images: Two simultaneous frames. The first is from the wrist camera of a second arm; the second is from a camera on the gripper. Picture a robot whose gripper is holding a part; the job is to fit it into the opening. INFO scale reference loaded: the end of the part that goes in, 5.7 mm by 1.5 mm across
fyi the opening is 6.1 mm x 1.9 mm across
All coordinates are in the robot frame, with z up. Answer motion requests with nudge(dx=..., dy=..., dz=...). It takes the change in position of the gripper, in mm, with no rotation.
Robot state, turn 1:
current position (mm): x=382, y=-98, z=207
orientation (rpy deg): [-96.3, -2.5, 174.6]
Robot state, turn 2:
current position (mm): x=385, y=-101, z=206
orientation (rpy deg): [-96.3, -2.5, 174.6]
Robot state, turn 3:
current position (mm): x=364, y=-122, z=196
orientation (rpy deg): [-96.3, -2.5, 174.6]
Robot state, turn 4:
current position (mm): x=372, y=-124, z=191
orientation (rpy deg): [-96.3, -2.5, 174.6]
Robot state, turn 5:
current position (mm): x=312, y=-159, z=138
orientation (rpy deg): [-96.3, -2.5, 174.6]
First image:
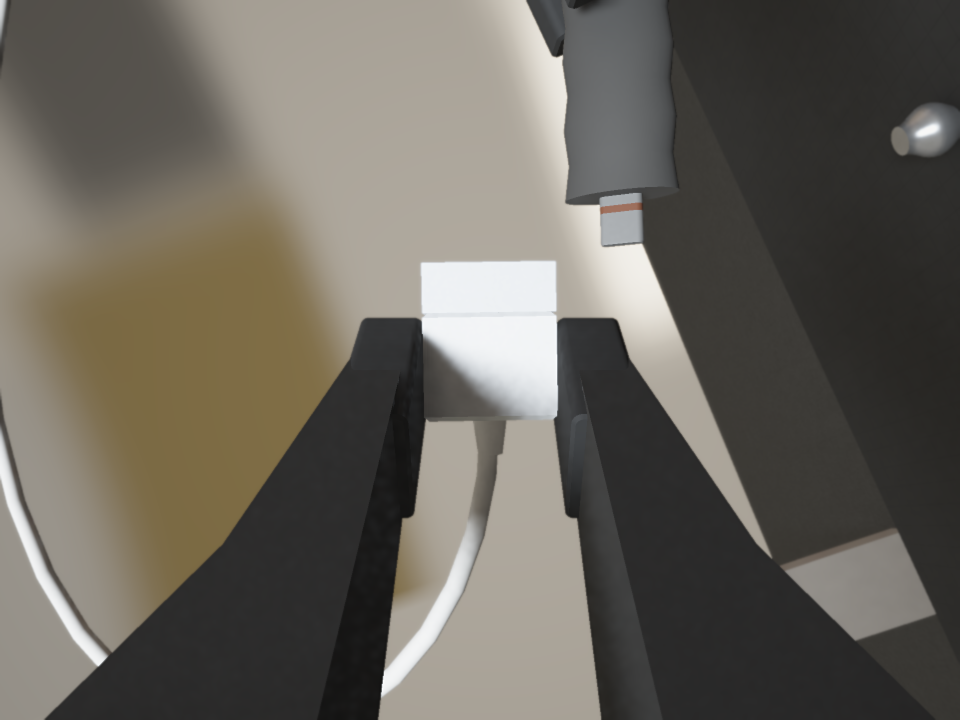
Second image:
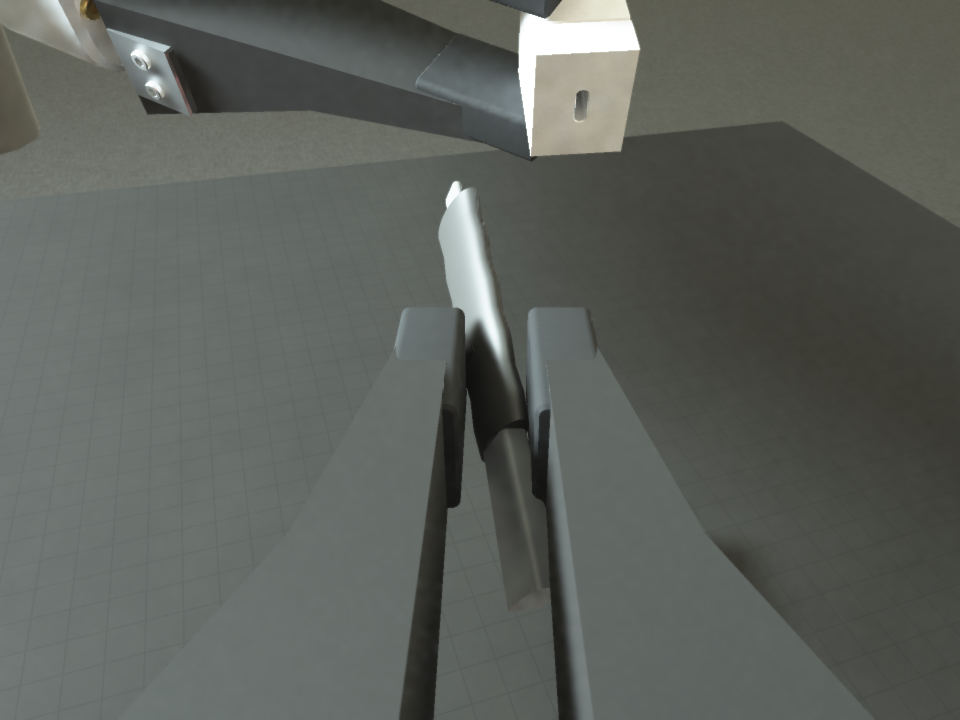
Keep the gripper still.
nudge(dx=0, dy=0, dz=0)

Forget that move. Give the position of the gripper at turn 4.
x=372, y=-124, z=191

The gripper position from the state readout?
x=312, y=-159, z=138
